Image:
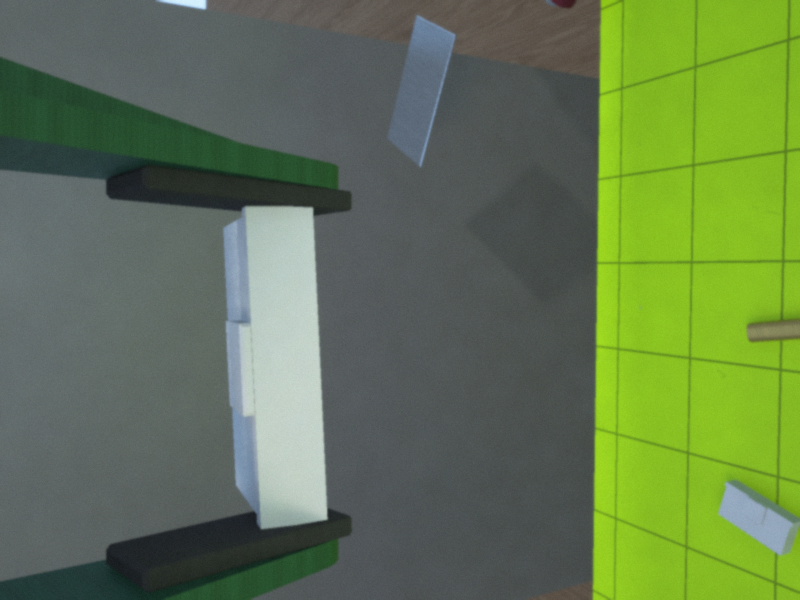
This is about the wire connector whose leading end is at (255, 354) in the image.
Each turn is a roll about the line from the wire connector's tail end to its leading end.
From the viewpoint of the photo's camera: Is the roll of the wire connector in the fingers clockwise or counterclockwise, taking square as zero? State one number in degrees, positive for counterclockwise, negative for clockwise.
2.8
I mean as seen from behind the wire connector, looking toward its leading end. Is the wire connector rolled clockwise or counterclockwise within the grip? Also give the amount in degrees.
counterclockwise, 2.8°
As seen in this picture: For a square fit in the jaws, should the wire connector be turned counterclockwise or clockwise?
clockwise
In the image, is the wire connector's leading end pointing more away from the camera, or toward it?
away
